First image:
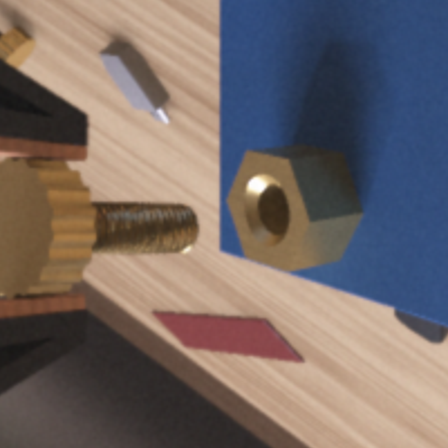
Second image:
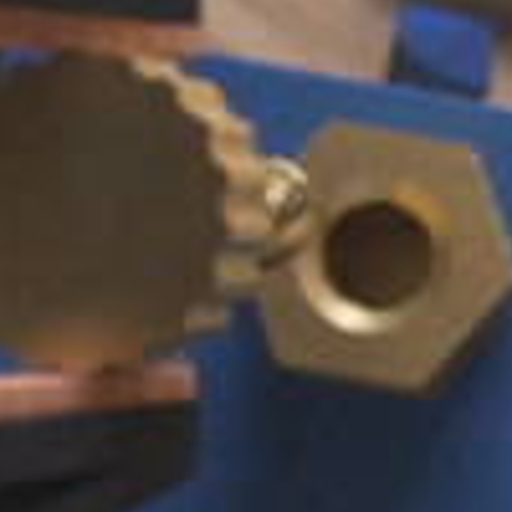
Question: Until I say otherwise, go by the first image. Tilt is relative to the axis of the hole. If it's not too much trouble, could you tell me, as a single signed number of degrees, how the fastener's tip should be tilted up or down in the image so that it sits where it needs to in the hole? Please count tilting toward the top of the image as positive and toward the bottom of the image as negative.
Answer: +7.1°
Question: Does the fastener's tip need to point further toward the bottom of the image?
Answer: No
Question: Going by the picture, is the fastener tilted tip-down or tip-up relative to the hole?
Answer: tip-down
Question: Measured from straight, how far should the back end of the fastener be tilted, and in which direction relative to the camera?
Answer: 10.9°, away from the camera
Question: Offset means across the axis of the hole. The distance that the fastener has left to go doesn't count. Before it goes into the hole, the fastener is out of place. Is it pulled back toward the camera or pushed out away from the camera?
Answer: Pulled back
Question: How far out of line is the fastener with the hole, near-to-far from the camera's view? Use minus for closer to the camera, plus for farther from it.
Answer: -5 mm
